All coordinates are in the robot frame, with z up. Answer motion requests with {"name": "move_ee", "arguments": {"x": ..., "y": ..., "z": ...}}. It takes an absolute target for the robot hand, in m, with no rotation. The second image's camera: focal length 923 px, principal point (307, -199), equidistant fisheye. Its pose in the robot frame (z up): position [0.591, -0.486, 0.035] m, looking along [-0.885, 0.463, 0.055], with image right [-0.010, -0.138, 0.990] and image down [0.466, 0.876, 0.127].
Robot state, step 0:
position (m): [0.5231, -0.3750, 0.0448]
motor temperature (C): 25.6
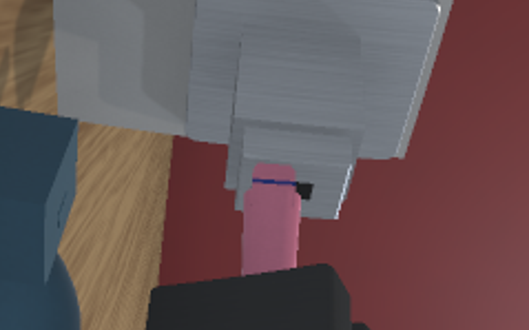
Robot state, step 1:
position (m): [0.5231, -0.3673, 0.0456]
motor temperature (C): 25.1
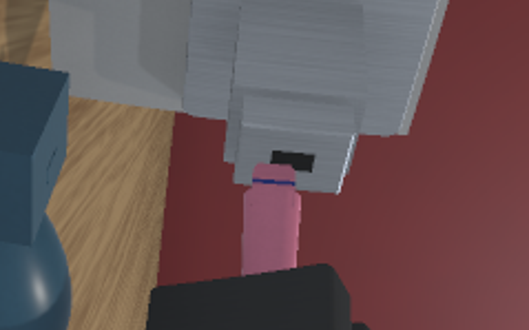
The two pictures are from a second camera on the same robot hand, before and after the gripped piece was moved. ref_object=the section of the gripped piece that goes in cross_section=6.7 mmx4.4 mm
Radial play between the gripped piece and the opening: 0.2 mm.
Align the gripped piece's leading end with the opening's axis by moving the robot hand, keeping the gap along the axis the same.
{"name": "move_ee", "arguments": {"x": 0.5231, "y": -0.3671, "z": 0.0485}}

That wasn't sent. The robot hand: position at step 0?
[0.5231, -0.3750, 0.0448]
